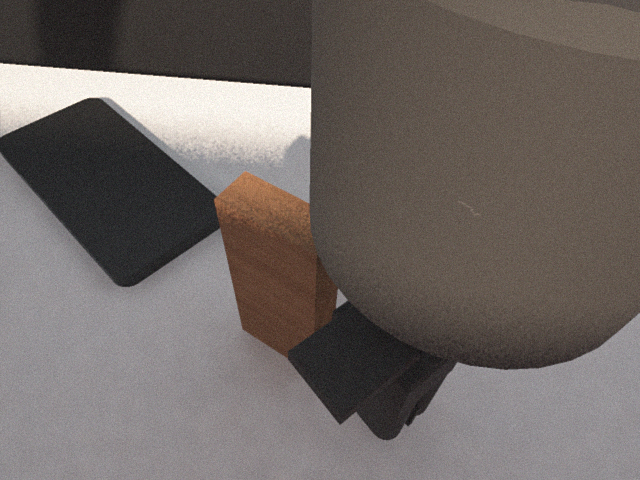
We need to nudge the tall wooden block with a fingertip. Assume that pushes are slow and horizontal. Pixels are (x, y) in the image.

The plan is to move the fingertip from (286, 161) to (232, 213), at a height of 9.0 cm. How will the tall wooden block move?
It starts to tip over.
